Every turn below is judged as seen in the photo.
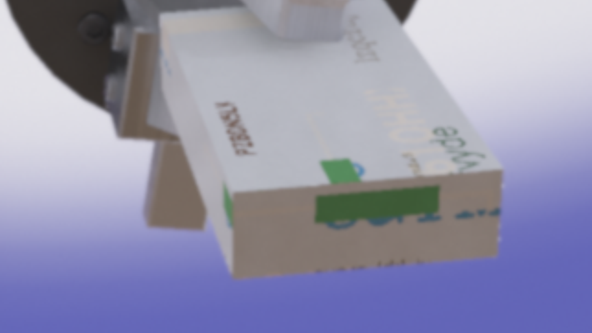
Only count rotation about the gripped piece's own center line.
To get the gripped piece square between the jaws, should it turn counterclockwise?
No
